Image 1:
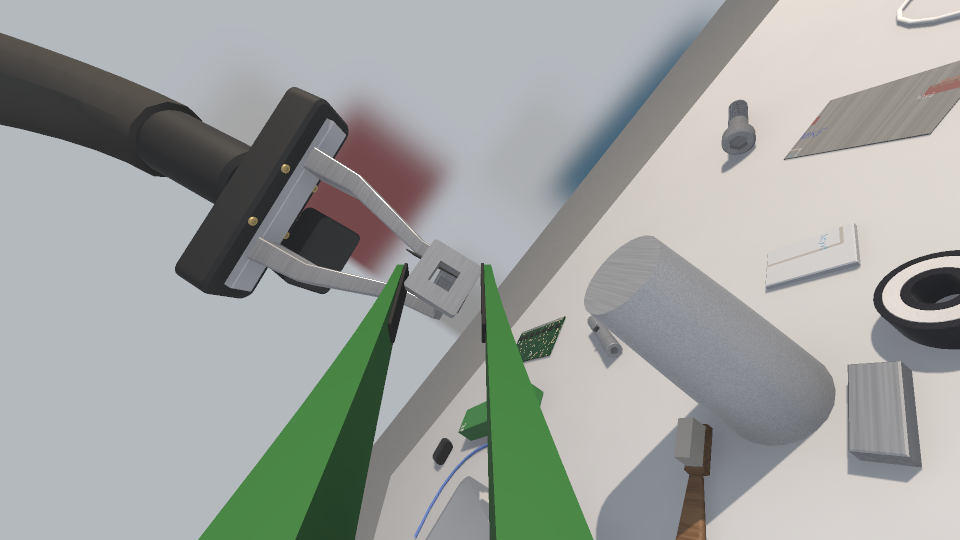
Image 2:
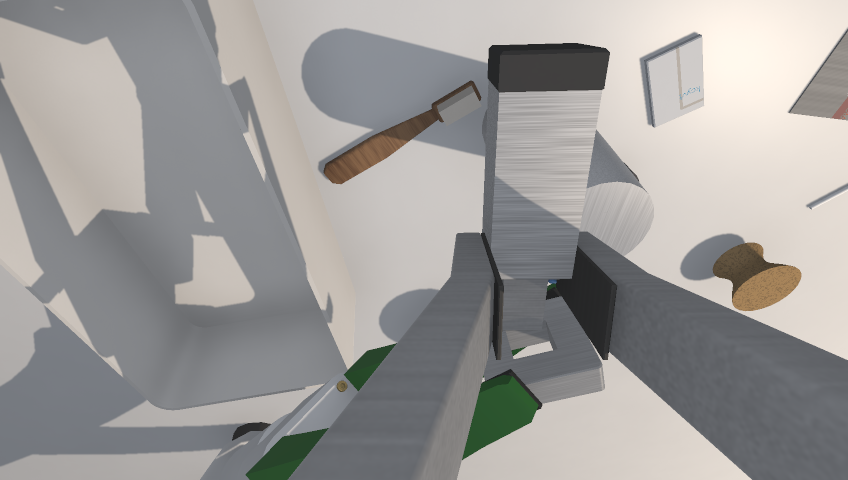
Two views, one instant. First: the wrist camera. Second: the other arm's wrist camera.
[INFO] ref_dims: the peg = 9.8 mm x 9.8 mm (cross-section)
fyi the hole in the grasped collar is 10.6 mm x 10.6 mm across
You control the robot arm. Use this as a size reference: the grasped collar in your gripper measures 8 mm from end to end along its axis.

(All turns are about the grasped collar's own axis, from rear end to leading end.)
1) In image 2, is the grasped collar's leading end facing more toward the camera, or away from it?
toward
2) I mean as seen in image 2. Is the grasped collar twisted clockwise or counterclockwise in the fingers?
counterclockwise
